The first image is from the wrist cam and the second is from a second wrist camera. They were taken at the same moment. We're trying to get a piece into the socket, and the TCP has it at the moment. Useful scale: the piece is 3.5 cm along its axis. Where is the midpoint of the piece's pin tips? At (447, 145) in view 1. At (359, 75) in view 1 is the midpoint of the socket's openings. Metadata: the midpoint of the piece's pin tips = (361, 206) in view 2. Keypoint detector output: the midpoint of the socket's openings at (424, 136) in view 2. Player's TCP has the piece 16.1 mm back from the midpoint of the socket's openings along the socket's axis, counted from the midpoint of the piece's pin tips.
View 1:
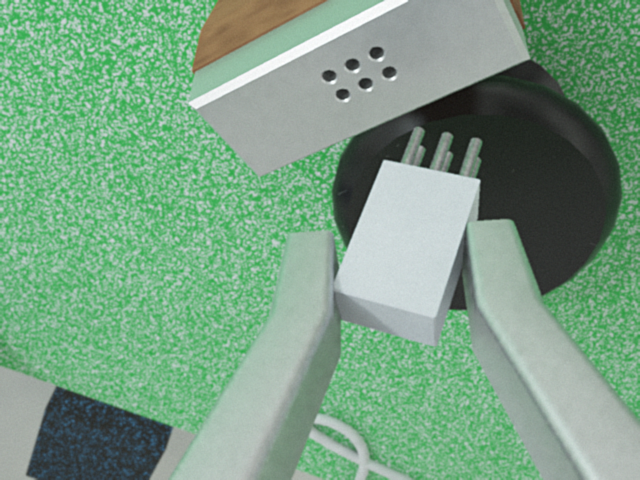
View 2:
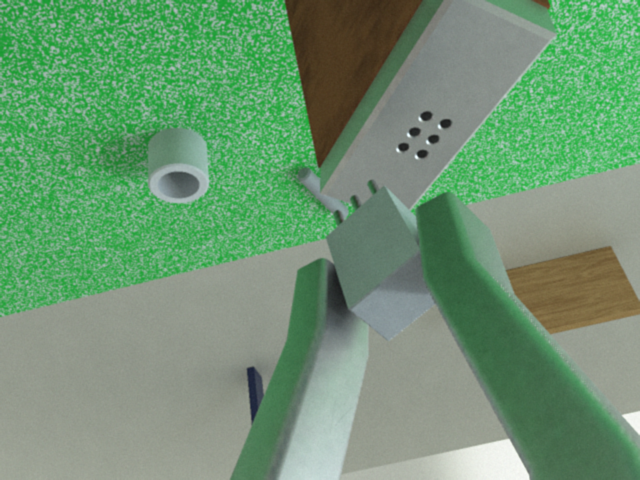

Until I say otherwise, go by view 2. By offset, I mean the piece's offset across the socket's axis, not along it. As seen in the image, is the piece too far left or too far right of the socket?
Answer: Too far left
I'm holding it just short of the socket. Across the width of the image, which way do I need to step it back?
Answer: To the right.
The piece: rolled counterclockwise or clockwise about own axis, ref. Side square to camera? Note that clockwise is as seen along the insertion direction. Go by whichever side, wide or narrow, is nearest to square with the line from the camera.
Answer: Counterclockwise
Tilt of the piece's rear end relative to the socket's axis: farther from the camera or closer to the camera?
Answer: Closer
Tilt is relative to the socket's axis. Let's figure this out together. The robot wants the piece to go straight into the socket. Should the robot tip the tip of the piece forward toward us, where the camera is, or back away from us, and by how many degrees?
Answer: Forward toward us, 18 degrees.
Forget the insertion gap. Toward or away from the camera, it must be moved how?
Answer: Toward the camera
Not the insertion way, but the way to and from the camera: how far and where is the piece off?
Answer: 4 mm too far from the camera
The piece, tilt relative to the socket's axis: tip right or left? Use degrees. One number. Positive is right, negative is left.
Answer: -13
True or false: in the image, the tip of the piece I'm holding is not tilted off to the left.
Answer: False
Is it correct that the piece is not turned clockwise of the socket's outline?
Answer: No
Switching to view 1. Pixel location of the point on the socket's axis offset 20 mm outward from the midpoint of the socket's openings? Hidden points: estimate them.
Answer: (360, 148)
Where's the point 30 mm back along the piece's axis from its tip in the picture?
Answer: (395, 289)
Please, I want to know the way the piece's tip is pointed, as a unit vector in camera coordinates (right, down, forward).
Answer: [0.35, -0.82, 0.45]
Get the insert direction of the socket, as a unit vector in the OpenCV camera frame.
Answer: [0.02, -0.77, 0.64]
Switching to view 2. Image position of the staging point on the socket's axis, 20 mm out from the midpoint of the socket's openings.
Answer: (432, 199)
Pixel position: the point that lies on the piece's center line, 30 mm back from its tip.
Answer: (396, 281)
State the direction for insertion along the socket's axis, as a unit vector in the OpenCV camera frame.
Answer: [0.02, -0.77, 0.64]
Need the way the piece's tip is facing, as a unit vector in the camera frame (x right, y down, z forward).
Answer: [-0.15, -0.50, 0.85]
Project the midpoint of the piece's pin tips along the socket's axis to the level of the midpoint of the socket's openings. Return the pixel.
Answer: (360, 156)
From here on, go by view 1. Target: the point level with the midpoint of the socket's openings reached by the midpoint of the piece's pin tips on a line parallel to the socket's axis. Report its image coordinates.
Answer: (439, 88)
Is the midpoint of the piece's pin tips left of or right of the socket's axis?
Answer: Right
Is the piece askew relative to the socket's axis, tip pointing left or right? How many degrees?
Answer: Right, 21°
